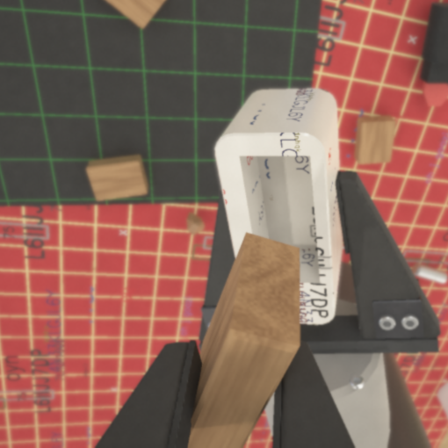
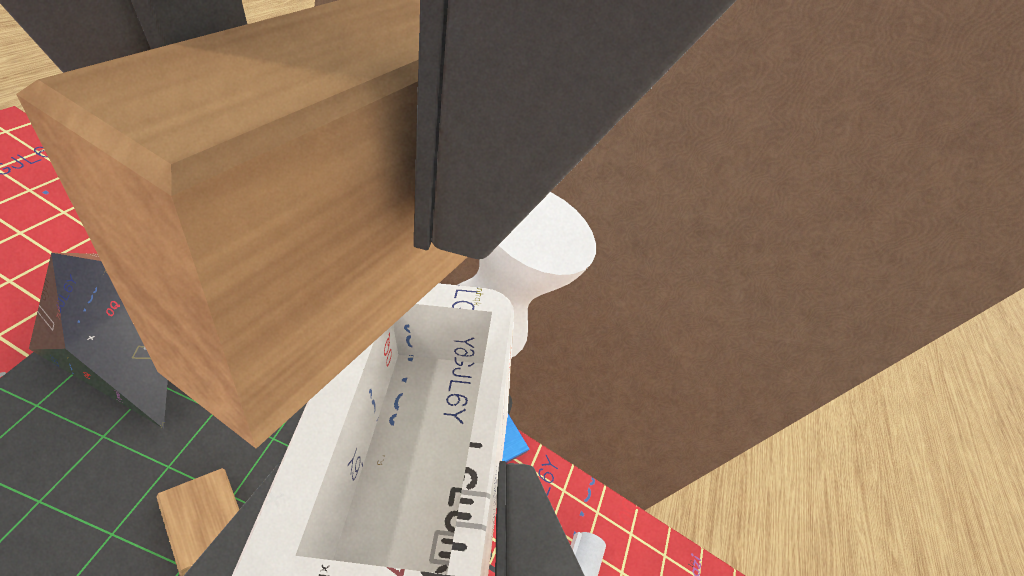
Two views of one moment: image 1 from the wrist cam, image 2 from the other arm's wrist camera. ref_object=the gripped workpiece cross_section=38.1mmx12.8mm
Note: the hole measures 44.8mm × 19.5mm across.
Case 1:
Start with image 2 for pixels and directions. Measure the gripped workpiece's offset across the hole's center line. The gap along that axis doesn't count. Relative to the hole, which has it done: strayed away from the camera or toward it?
toward

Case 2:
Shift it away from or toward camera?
Away

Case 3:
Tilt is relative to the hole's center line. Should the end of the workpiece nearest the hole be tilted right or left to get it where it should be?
right

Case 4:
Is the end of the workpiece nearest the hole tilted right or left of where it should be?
left

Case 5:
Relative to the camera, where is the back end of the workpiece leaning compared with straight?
Toward the camera

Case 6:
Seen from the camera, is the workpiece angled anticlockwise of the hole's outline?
No

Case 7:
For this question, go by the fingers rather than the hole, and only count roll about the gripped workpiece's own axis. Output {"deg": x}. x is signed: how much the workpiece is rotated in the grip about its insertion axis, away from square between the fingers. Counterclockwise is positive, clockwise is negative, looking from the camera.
{"deg": -21.4}

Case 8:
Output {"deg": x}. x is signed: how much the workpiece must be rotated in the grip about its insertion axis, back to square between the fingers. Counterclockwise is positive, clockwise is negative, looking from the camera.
{"deg": 21.4}

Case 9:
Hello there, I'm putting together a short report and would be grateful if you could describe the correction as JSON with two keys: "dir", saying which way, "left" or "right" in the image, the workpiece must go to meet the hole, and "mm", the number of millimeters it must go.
{"dir": "right", "mm": 4}

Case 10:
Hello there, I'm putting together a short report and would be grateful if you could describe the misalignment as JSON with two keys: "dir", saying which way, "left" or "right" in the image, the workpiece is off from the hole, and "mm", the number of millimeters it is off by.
{"dir": "left", "mm": 4}

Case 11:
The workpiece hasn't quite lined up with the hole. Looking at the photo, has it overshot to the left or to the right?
It has overshot to the left.
